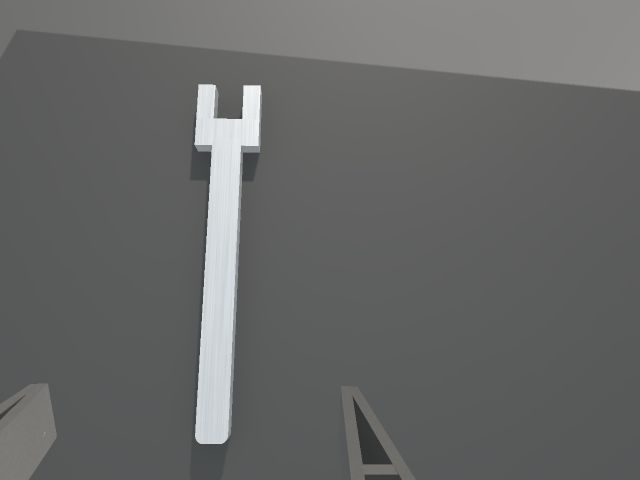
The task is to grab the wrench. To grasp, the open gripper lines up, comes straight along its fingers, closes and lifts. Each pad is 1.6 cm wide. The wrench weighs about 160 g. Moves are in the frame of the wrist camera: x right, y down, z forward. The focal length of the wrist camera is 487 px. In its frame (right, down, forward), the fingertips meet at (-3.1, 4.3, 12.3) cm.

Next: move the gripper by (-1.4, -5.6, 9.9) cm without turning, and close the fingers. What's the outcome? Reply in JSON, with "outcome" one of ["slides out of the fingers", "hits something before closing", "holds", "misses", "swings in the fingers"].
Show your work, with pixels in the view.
Open fingertips: (142, 209) and (300, 212)
Their height above the table: 0.9 cm
Way in: clear.
The fingers overlap it by 0.4 cm from their tips.
Width at the pads: 1.2 cm
Once gripped, the pads press on it head-on.
Weight: about 160 g
Center of mass: (223, 235)
The pads can hold that.
Answer: {"outcome": "holds"}

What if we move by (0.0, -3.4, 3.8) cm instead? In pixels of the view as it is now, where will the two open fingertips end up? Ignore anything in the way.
(115, 268) and (335, 271)

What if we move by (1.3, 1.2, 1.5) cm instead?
(128, 434) and (383, 435)
